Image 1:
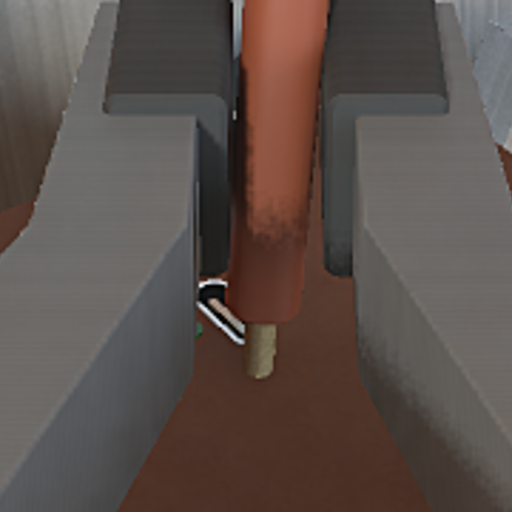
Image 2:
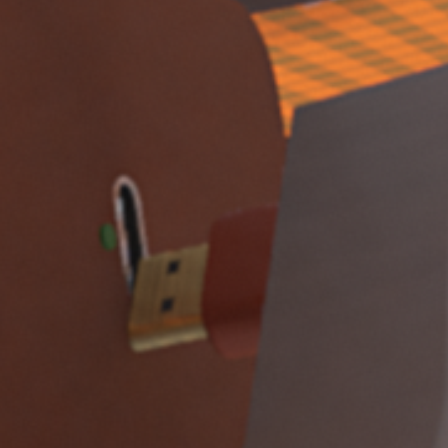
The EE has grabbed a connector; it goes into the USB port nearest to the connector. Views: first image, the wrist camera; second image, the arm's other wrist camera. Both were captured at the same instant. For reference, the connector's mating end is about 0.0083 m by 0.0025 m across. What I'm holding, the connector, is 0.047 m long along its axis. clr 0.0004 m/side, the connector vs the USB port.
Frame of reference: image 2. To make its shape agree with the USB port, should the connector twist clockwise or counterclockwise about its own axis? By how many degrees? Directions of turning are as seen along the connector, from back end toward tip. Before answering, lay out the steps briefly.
Across its tip, its midline runs from (130, 347) to (145, 262)
Matched to the USB port, that would run from (145, 356) to (131, 251)
So it's rolled about 37° clockwise
Answer: counterclockwise, 37 degrees

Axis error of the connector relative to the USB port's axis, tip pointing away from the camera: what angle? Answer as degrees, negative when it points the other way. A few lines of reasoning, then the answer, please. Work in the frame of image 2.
If it were straight, the connector would be seen about 63° from end-on
It's seen about 65° from end-on
Its back end leans 65 - 63 = 2° away from the camera, so its tip points towards the camera
Answer: -2

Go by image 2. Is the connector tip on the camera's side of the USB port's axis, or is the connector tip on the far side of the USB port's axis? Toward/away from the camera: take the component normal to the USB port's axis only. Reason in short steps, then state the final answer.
Image 2: tip at (138, 303), USB port at (132, 238)
Image 1: tip at (258, 347), USB port at (232, 312)
Let g be the gap along the axis, d the offset away from image 2's camera, and s the offset downward in image 2
s ≈ 5.1 mm
In image 2 it looks -0.5 mm out along the axis: 0.89 g + 0.45 d - 0.01 s = -0.5
In image 1 it looks 2.2 mm across the axis (right is positive): 0.75 d + 0.67 s = 2.2
Solving: g = 0.3 mm, d = -1.6 mm
Answer: camera's side

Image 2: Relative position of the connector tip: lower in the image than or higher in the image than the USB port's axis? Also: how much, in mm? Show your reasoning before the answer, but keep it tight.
Tip at (138, 303), USB port at (132, 238)
Gap along the axis ≈ 0.2 mm
Pushed straight in, it lands at (135, 304)
Its miss has a component of 64.9 px down in the image
Scale that way ≈ 12.84 px/mm
Offset = 64.9 / 12.84 = 5.1 mm
Answer: lower, 5.1 mm

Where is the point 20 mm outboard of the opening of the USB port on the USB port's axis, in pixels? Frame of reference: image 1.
(234, 125)

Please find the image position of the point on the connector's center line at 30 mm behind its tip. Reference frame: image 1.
(281, 49)

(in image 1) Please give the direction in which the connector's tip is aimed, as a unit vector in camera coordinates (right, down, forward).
[-0.08, 0.85, 0.52]

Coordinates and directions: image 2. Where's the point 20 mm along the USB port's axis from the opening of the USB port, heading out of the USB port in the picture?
(361, 182)

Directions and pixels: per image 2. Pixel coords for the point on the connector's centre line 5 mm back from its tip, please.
(196, 291)

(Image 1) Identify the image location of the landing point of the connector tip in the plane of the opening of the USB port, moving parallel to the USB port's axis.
(258, 349)

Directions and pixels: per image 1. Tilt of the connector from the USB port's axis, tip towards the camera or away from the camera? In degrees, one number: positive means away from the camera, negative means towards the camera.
-1
